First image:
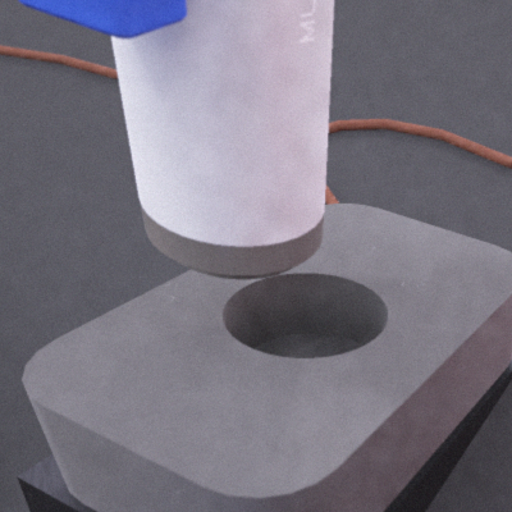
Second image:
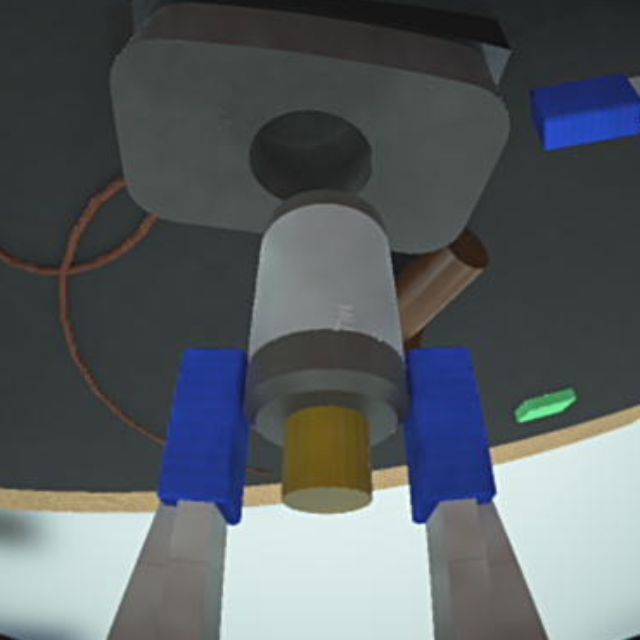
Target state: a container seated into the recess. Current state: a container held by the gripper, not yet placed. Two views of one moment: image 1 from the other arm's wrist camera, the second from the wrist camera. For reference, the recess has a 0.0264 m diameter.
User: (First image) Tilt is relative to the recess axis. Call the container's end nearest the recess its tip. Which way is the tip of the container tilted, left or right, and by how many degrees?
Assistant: Left, 4 degrees
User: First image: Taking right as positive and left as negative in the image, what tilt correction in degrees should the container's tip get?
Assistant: 4°
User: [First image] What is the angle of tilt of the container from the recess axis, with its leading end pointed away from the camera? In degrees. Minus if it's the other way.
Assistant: 6
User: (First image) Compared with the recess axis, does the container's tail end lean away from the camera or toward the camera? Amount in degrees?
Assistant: Toward, 6°
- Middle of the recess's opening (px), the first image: (307, 311)
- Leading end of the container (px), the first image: (237, 238)
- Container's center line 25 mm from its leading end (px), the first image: (226, 53)
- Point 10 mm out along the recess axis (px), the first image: (303, 254)
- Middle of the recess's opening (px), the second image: (310, 162)
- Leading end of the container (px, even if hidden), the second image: (324, 233)
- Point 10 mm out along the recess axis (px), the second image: (307, 194)
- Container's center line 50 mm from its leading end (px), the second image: (326, 466)
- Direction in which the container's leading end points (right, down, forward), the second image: [0.00, -0.68, 0.73]
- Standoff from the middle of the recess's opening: 11.8 mm
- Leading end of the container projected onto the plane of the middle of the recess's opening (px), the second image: (327, 194)
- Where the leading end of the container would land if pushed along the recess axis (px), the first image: (246, 308)
